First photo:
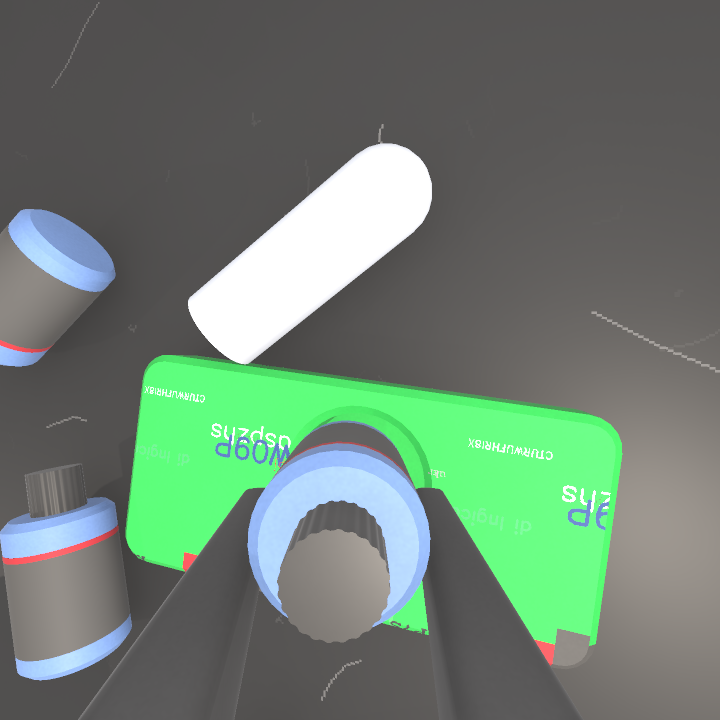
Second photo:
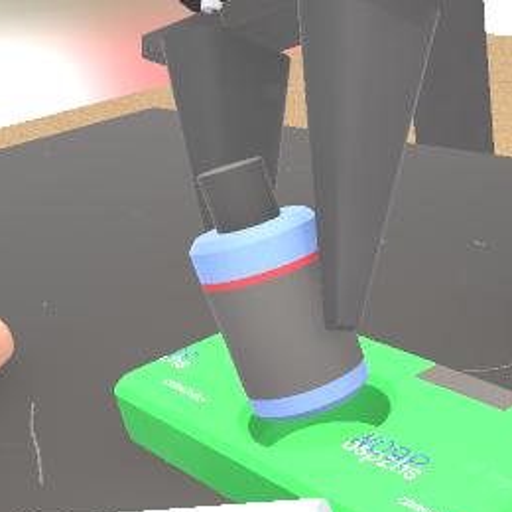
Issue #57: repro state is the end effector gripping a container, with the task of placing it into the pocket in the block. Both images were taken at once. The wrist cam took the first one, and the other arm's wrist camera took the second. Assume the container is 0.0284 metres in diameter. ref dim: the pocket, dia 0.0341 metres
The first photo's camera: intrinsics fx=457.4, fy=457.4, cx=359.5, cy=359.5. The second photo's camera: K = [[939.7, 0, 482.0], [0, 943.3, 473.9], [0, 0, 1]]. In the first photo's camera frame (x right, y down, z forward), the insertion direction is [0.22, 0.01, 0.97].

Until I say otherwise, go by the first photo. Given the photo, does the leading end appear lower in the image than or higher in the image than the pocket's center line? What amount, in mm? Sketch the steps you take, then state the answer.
Leading end at (346, 478), pocket at (355, 482)
Gap along the axis ≈ 3.8 mm
Pushed straight in, it lands at (350, 474)
Its miss has a component of 7.3 px toward the top of the picture
Scale that way ≈ 4.02 px/mm
Offset = 7.3 / 4.02 = 1.8 mm
So: 1.8 mm higher
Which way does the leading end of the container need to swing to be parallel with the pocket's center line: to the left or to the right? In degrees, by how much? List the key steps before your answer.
Leading end at (346, 478)
50 mm back along its center line: (335, 573)
If it were straight, that would be at (253, 569)
The difference has a component of 79.2 px to the right
At about 7.11 px/mm, that's 79.2 / 7.11 = 11.1 mm
Its back end leans asin(11.1 / 50) = 13° that way, so its leading end points to the left
So: 13 degrees right
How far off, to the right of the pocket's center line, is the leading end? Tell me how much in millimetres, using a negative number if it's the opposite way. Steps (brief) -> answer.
Leading end at (346, 478), pocket at (355, 482)
Gap along the axis ≈ 3.8 mm
Pushed straight in, it lands at (350, 474)
Its miss has a component of 4.7 px to the left
Scale that way ≈ 3.91 px/mm
Offset = 4.7 / 3.91 = 1.2 mm
So: -1.2
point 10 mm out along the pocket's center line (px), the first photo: (344, 493)
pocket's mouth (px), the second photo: (318, 407)
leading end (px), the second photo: (313, 397)
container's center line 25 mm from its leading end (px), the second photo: (276, 295)
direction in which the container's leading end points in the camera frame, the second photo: [0.26, 0.87, 0.42]
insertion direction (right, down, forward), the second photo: [0.08, 0.83, 0.55]
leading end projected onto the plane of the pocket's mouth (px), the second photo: (316, 411)
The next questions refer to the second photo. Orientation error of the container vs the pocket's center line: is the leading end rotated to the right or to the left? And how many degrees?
8 degrees right
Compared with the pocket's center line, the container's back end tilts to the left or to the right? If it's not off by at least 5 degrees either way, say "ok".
left
